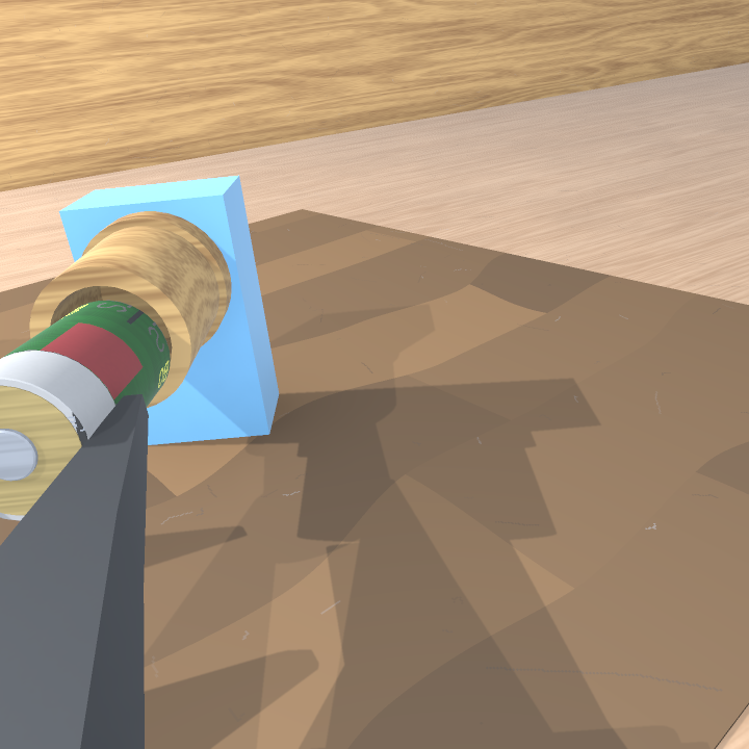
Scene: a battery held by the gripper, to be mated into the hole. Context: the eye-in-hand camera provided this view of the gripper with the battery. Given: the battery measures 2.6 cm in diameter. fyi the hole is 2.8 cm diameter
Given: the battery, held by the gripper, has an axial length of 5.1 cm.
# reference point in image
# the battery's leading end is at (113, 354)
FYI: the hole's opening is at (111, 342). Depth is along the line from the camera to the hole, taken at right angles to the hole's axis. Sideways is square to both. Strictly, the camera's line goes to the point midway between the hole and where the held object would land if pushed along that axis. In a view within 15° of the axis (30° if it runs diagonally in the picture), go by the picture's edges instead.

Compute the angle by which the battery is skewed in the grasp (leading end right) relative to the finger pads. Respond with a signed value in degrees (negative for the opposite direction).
-2
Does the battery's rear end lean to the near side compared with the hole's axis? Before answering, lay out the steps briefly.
If it were straight, the battery would be seen about 32° from end-on
It's seen about 27° from end-on
Its rear end leans 32 - 27 = 5° to the near side, so its leading end points to the far side
Answer: yes
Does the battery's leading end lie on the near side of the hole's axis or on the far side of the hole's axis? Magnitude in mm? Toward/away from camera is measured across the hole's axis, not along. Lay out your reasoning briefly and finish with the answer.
Leading end at (113, 354), hole at (111, 342)
Gap along the axis ≈ 2.5 mm
Pushed straight in, it lands at (117, 350)
Its miss has a component of 2.6 px to the far side
Scale that way ≈ 3.72 px/mm
Offset = 2.6 / 3.72 = 0.7 mm
Answer: far side, 0.7 mm
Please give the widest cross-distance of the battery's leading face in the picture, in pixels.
118 px
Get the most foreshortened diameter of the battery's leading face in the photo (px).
102 px
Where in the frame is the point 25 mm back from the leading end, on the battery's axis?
(71, 395)
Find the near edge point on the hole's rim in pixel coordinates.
(144, 300)
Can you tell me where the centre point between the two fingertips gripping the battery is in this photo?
(60, 408)
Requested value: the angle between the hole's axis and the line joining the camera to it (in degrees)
31 degrees
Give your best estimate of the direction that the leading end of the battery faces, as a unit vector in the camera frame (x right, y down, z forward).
[-0.02, -0.35, 0.94]
